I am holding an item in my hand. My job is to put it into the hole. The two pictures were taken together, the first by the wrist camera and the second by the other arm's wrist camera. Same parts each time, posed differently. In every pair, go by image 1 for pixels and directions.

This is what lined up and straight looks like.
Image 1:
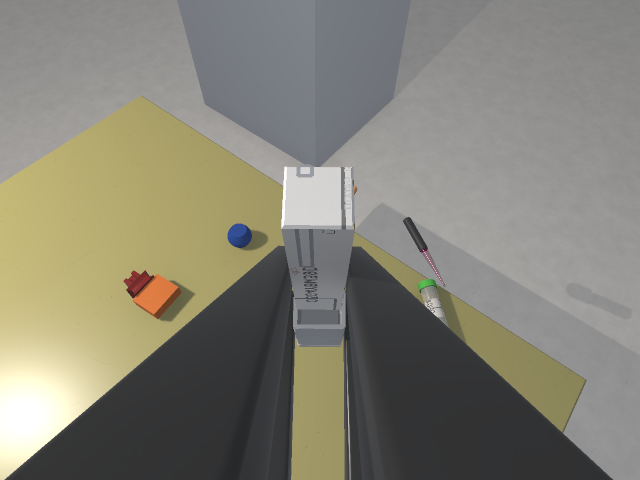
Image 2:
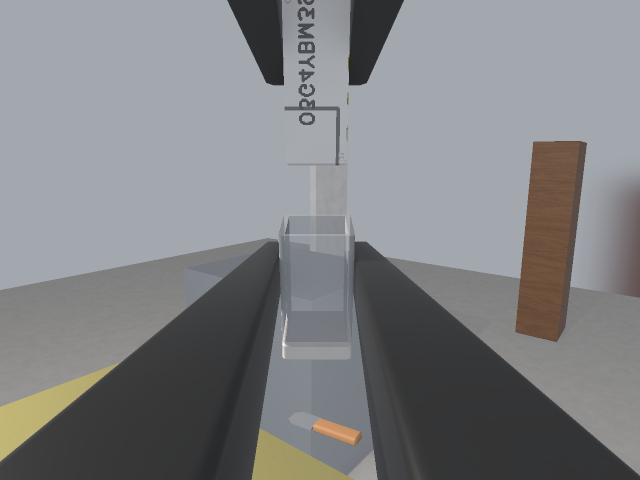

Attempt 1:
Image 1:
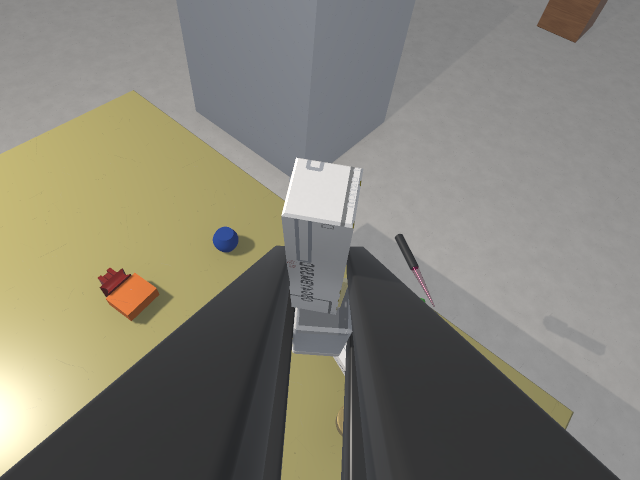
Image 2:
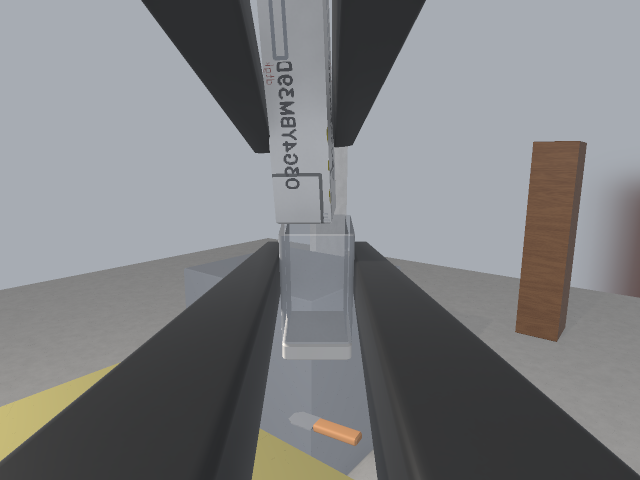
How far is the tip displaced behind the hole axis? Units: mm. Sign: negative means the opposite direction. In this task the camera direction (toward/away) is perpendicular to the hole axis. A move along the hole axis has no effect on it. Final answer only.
3.9
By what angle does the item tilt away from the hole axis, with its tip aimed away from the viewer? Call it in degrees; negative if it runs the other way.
1
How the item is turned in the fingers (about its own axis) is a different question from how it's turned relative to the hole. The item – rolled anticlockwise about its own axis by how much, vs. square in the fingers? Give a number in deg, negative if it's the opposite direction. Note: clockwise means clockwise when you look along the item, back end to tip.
-10
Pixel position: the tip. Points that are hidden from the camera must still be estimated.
(317, 290)
